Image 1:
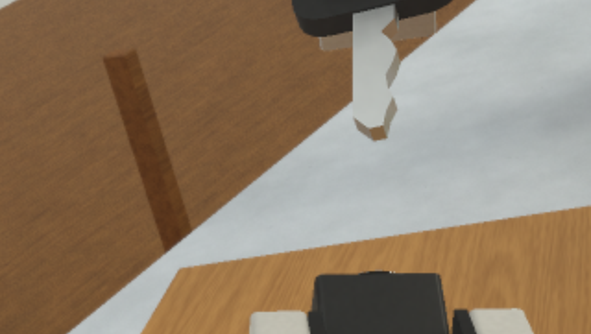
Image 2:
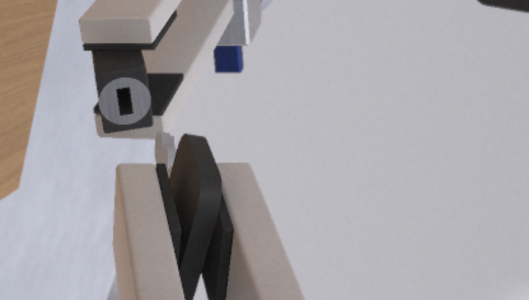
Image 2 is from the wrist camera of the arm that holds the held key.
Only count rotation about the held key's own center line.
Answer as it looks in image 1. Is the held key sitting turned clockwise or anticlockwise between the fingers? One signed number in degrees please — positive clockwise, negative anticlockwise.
-10
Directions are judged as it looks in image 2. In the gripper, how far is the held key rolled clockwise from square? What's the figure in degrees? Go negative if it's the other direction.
10
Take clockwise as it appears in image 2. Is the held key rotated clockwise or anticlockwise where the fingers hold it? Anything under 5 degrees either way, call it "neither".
clockwise
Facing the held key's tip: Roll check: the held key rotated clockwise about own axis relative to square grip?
no
